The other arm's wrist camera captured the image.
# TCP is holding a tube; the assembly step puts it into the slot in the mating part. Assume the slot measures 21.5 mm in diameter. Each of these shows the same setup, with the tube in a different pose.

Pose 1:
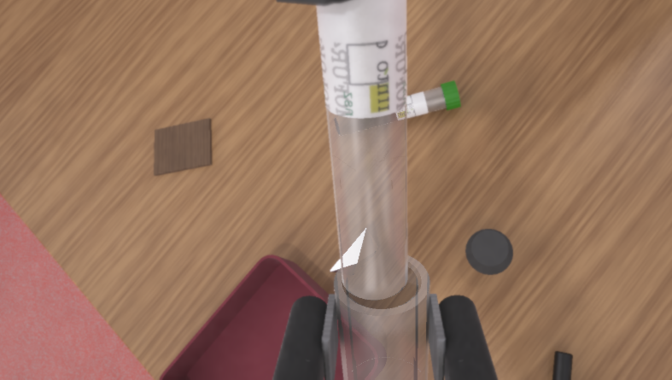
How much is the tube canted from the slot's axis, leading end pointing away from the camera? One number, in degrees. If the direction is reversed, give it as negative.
0
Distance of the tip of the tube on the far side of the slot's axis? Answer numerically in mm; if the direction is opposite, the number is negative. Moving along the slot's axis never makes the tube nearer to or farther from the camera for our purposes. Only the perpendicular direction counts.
1

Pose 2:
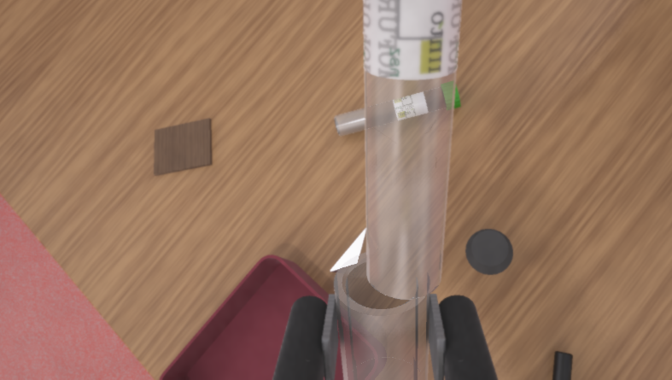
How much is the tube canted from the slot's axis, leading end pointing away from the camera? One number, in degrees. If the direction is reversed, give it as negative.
-3
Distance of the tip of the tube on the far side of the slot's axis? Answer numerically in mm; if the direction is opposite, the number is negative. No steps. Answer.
-12

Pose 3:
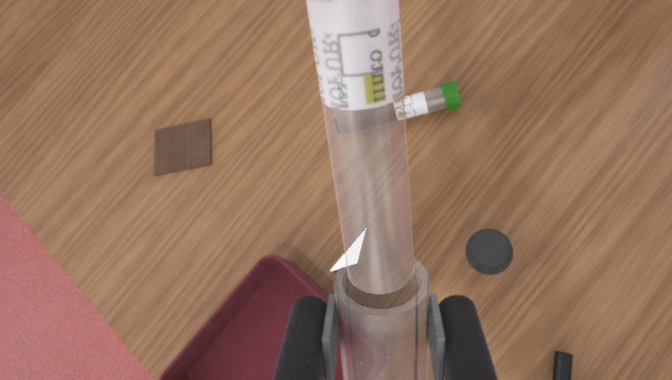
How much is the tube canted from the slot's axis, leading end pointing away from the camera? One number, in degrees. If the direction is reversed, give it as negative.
1
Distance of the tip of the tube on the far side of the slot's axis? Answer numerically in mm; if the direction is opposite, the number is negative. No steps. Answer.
0

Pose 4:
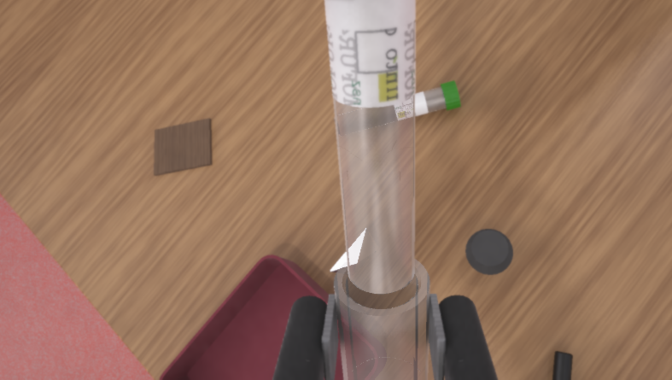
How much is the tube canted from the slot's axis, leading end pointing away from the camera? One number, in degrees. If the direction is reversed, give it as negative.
0
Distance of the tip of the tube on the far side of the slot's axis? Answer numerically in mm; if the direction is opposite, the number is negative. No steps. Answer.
0

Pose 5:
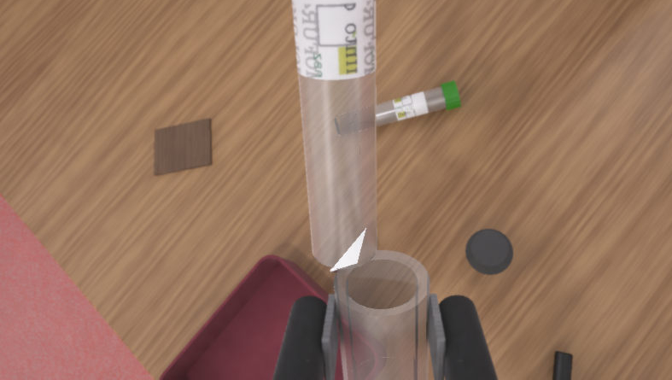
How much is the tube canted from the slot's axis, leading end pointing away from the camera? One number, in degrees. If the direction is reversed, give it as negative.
-2
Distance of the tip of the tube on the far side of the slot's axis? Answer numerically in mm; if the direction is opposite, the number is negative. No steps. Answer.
7

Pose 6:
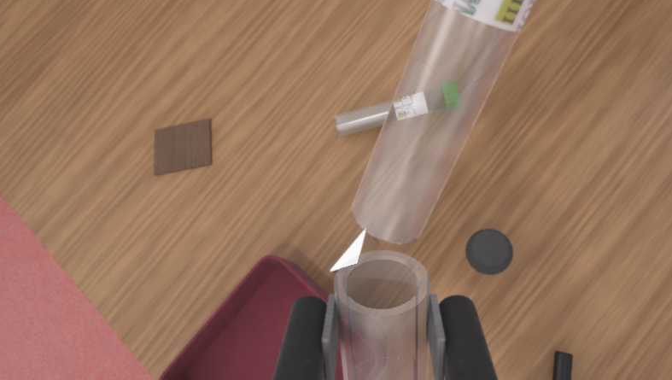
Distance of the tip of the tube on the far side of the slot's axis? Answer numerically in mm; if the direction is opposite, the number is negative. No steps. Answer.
-5

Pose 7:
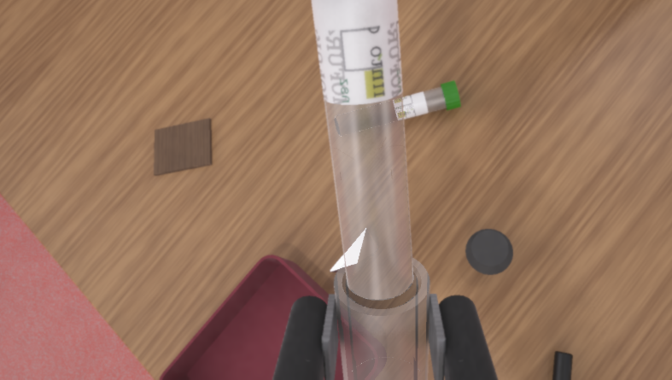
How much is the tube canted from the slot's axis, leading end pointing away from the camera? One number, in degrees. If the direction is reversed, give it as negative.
-6
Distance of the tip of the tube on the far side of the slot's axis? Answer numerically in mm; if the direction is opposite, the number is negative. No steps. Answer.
-2

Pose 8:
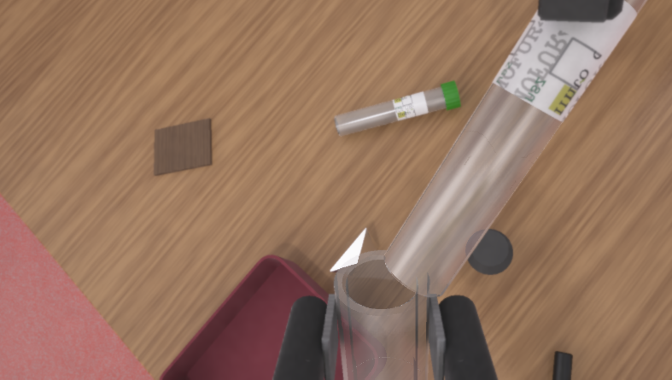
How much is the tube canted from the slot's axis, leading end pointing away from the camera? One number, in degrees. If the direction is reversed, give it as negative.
-13
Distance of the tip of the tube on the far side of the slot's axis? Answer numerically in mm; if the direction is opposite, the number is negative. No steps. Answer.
-4
